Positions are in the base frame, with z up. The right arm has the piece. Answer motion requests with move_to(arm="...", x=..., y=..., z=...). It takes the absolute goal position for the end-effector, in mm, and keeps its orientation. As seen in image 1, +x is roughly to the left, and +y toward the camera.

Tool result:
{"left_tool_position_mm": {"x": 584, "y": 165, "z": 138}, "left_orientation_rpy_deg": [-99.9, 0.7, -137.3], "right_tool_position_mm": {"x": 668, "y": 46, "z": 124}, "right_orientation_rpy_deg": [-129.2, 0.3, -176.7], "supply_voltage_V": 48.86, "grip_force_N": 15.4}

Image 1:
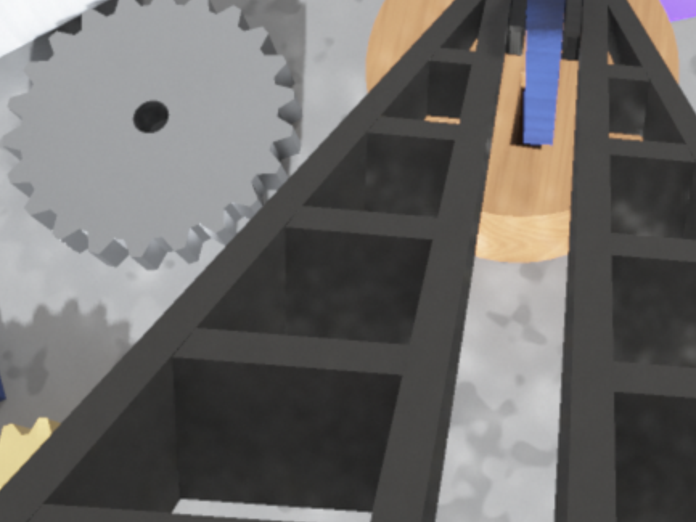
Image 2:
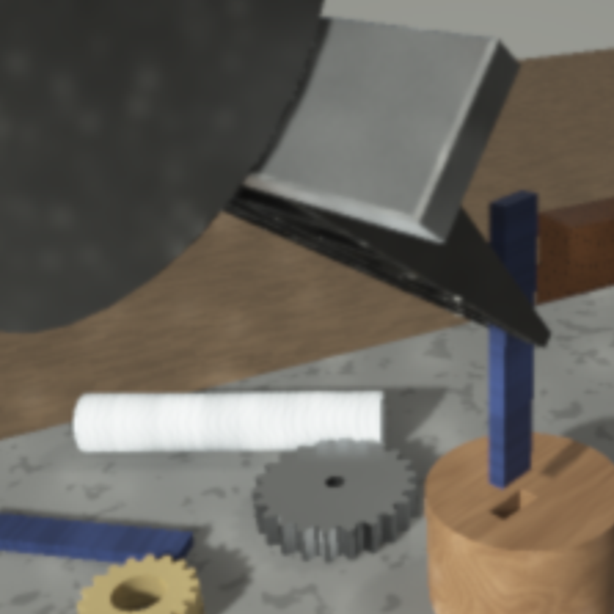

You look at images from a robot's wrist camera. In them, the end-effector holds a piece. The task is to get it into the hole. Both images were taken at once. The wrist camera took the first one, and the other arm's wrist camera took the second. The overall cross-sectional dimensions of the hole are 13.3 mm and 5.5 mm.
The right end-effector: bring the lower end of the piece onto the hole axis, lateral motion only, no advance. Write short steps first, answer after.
Now at {"x": 668, "y": 46, "z": 124}
Move by {"x": 2, "y": -3, "z": 0}
x: 668 + 2 = 670
y: 46 - 3 = 43
z: 124 + 0 = 124
Final answer: move_to(arm="right", x=670, y=43, z=124)
